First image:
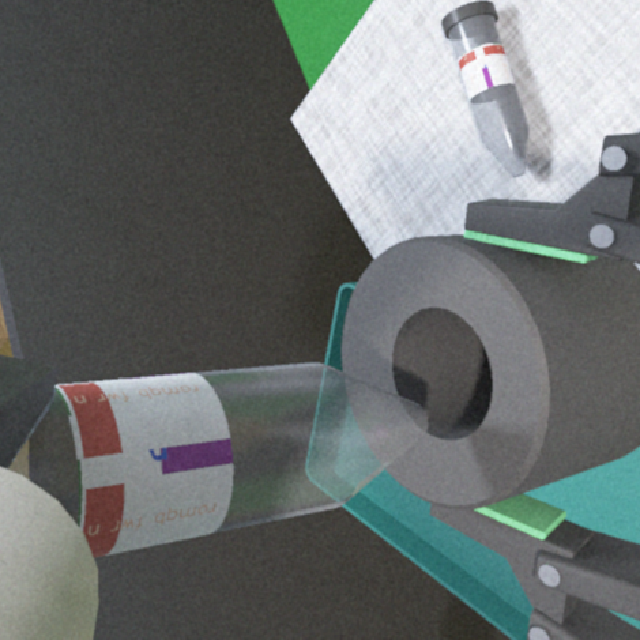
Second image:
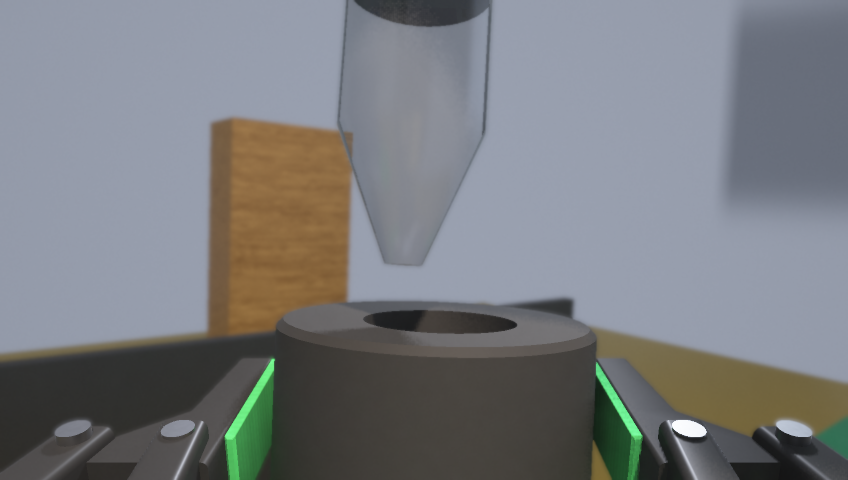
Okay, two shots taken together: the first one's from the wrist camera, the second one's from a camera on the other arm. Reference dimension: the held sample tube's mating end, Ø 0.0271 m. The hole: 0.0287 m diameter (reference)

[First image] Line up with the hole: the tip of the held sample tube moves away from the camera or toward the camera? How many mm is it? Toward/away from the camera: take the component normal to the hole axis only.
0 mm
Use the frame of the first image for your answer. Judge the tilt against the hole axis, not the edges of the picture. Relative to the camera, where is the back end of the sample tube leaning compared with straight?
Away from the camera
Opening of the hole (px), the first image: (439, 373)
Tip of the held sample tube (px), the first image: (416, 420)
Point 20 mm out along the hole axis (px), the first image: (371, 386)
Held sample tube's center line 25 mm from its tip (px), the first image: (316, 434)
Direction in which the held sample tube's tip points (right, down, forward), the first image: [0.85, 0.01, 0.52]
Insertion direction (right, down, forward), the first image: [0.80, -0.03, 0.59]
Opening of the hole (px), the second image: (440, 320)
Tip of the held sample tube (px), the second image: (403, 264)
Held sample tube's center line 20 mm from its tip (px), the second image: (410, 155)
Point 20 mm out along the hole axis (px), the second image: (444, 213)
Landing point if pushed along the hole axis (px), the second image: (401, 322)
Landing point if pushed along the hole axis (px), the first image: (450, 411)
